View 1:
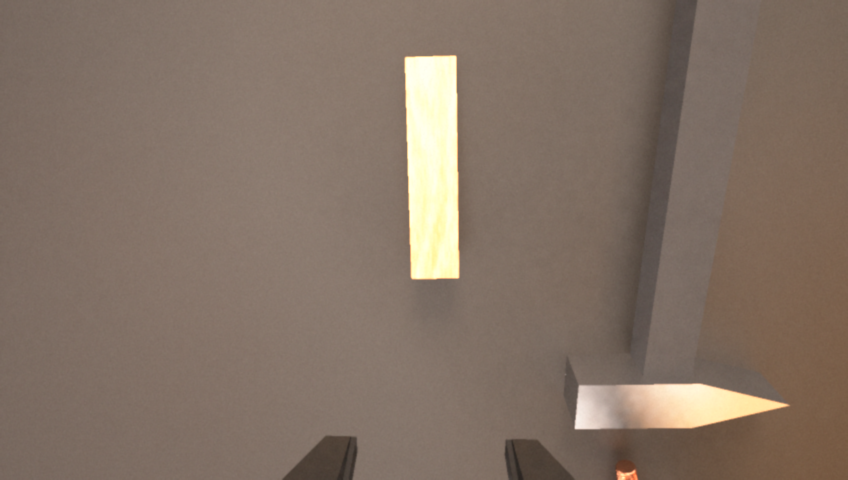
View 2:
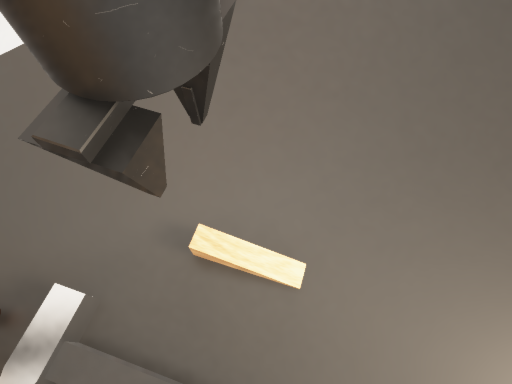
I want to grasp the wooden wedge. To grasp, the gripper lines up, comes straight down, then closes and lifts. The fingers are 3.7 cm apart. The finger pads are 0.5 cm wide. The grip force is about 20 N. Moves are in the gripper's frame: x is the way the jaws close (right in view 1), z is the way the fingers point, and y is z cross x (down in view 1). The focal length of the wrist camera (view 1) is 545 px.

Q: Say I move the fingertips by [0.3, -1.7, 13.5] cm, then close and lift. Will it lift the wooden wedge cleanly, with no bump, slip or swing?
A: No

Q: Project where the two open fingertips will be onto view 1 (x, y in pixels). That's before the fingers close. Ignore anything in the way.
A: [400, 205] and [479, 206]

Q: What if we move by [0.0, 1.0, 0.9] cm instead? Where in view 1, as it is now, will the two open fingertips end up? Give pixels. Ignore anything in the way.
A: [363, 448] and [498, 450]

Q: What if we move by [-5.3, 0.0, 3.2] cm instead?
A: [199, 364] and [319, 366]
